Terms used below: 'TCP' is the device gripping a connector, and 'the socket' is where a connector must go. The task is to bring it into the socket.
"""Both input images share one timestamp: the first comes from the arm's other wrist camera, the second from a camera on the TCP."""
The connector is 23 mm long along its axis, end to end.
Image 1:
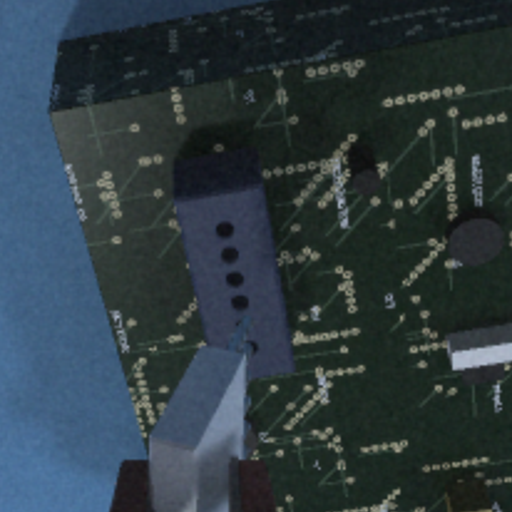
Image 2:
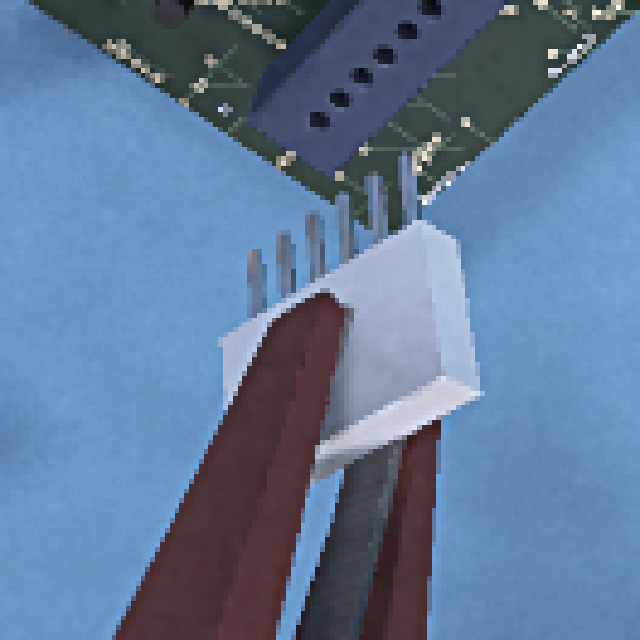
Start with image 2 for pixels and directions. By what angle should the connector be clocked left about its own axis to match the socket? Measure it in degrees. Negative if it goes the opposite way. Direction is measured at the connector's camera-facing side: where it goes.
11
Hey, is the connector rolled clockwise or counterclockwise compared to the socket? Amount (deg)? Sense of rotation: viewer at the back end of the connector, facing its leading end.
Clockwise, 11°
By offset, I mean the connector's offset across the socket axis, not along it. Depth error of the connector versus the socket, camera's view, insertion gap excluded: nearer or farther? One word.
farther
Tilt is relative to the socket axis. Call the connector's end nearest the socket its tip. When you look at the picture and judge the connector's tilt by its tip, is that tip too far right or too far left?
The tip is too far left.
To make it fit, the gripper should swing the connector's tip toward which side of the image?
Right
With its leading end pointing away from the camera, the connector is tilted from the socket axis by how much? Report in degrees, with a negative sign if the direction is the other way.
-13
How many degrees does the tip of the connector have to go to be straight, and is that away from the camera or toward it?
13°, away from the camera
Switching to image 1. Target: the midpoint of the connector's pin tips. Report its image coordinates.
(245, 387)
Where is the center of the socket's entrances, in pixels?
(237, 291)
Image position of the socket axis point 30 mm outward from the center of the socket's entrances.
(251, 462)
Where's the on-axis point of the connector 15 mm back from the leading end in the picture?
(199, 478)
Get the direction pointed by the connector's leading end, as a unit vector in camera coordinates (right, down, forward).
[0.34, -0.58, 0.74]
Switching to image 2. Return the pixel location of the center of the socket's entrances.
(372, 67)
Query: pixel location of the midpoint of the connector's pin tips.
(327, 207)
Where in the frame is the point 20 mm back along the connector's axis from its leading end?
(350, 415)
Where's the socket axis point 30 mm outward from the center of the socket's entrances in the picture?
(321, 277)
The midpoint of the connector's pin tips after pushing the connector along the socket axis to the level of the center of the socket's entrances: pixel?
(361, 76)
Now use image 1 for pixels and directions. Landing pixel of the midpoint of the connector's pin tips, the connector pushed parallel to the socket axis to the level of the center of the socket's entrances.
(237, 281)
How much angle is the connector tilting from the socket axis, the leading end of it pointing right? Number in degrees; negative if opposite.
20
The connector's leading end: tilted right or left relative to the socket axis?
Right
